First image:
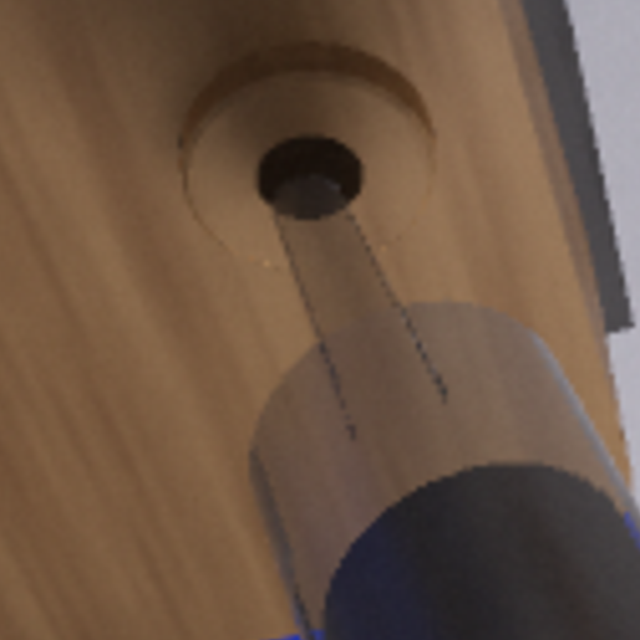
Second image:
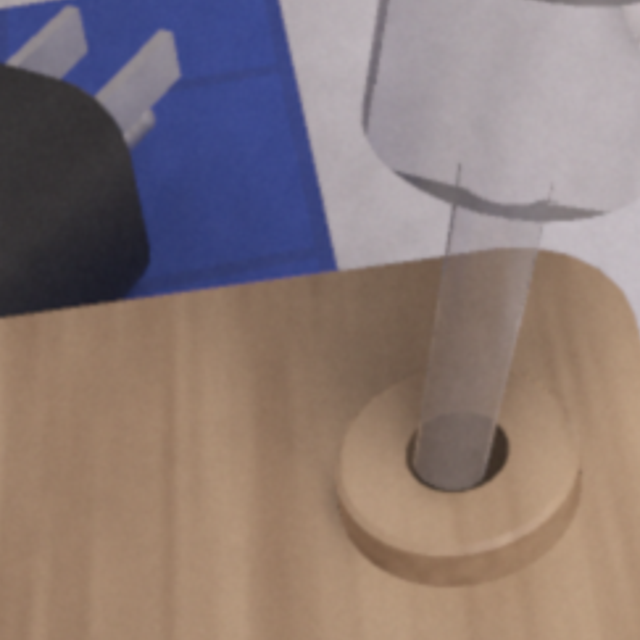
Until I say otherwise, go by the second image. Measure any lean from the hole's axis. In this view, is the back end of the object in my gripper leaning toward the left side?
No

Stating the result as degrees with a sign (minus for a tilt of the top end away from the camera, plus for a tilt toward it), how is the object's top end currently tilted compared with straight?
-6.3°

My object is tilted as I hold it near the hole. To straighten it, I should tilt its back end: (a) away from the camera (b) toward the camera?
b

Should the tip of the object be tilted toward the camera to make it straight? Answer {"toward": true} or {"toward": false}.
{"toward": false}

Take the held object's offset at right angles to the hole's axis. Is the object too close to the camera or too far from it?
Too close

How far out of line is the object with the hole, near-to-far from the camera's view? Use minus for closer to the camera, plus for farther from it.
-2 mm
